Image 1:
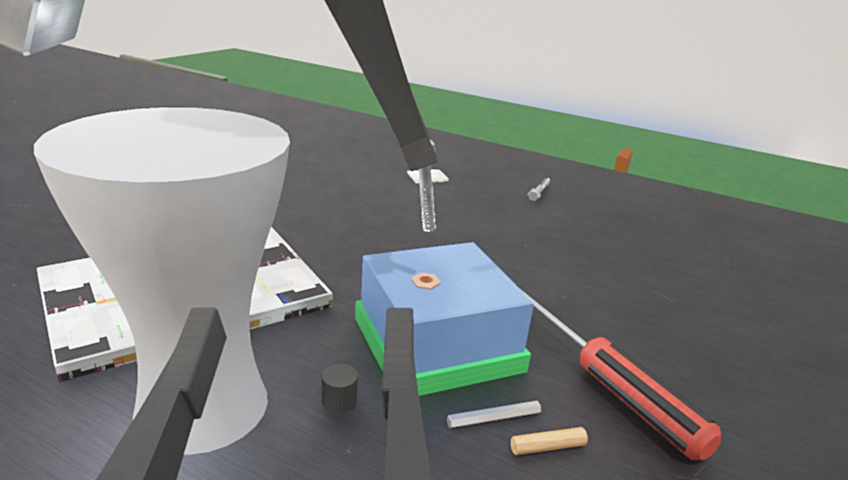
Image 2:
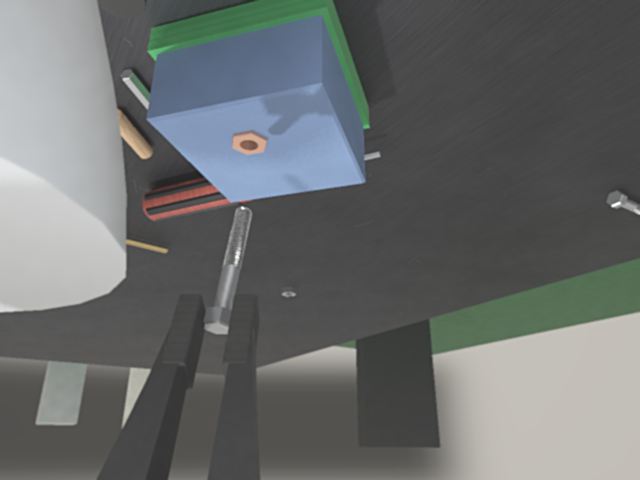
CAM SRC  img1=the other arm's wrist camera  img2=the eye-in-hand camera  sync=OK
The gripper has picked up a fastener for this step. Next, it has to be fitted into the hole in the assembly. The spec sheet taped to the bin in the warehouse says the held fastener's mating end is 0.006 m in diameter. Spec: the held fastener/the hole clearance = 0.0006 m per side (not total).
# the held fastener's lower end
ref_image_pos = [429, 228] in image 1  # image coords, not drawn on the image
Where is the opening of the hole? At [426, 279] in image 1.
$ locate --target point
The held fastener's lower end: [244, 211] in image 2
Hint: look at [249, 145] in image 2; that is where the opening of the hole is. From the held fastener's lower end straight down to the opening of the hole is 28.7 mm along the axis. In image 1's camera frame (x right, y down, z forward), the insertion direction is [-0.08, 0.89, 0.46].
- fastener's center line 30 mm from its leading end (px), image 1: [425, 173]
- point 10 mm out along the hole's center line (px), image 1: [427, 262]
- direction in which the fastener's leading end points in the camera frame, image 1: [0.07, 0.83, 0.56]
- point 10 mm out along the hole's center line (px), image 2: [247, 167]
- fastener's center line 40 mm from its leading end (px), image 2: [221, 314]
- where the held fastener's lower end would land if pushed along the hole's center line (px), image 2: [248, 144]
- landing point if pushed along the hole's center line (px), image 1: [424, 279]
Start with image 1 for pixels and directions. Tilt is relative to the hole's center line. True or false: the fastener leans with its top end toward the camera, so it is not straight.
True
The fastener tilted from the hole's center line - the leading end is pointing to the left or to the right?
right
